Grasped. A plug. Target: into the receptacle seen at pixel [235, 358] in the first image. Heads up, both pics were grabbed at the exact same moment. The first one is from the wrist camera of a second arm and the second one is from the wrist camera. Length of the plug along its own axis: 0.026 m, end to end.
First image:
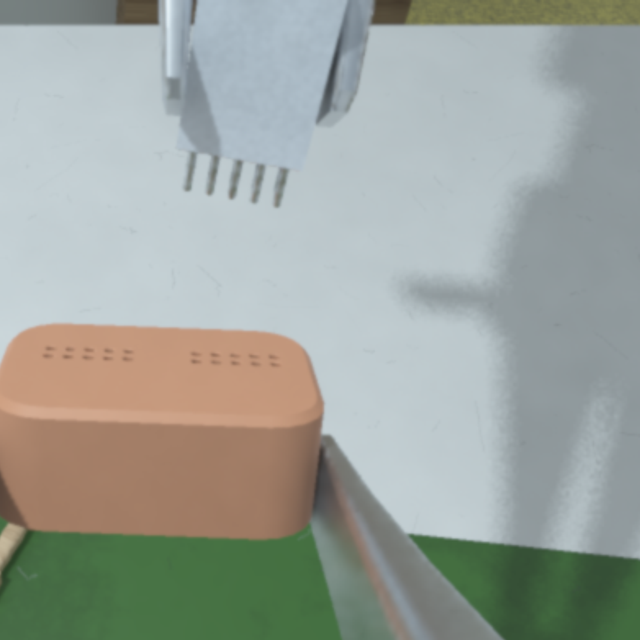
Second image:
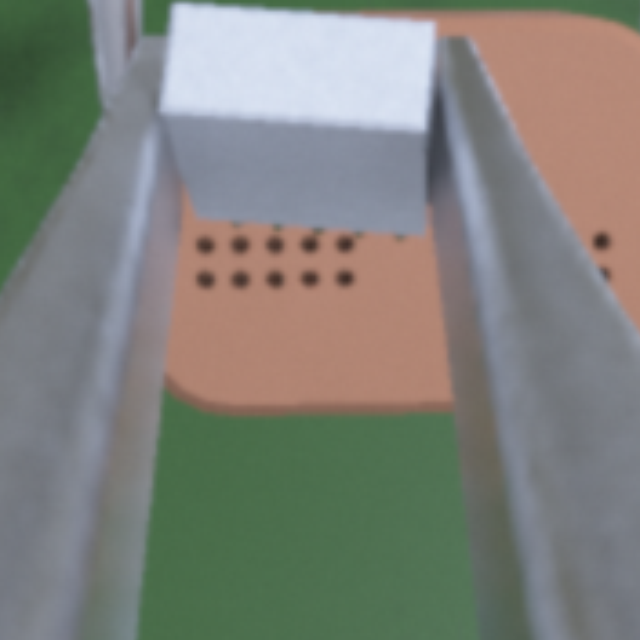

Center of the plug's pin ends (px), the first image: (232, 190)
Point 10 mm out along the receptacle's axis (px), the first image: (241, 284)
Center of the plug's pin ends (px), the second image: (320, 208)
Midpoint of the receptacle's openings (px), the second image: (274, 263)
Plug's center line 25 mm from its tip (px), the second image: (298, 72)
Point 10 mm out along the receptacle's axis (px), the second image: (278, 284)
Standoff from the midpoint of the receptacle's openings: 23.3 mm
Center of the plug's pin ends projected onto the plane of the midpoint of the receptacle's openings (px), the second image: (307, 169)
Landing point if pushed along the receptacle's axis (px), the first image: (219, 379)

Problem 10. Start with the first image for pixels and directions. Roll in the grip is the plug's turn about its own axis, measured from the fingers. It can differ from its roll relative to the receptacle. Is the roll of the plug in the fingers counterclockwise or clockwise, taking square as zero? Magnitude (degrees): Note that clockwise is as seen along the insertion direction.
Clockwise, 6°

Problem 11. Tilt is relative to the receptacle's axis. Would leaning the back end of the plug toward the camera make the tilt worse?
Yes

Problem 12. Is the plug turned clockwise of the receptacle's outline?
Yes.

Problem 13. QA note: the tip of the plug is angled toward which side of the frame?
Left

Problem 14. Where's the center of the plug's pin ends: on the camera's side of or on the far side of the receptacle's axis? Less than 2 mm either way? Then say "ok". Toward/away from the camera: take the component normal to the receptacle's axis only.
Camera's side

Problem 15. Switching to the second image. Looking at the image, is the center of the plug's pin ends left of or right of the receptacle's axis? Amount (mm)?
Right, 2.4 mm

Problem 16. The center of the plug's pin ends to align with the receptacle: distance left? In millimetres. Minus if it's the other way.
2.4
